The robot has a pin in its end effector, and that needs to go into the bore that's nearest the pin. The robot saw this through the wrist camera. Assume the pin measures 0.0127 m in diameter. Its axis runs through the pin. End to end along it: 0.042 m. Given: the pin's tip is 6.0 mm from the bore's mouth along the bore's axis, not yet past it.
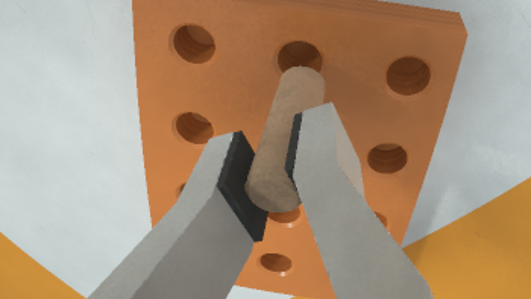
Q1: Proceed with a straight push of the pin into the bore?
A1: No. Tilt the pin's tail end 4° toward the viewer, pivoting on its tip. Move the pin 2 mm to the left and 2 mm toward the viewer. Then push it straight in.

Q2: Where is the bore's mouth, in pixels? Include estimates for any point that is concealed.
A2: [299, 63]

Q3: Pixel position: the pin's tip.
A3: [303, 83]

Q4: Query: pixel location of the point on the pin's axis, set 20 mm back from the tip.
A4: [290, 130]

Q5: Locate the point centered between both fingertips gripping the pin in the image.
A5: [283, 151]

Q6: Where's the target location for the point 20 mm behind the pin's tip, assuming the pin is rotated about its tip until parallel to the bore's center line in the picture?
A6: [294, 126]

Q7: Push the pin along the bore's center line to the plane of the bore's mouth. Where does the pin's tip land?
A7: [305, 72]
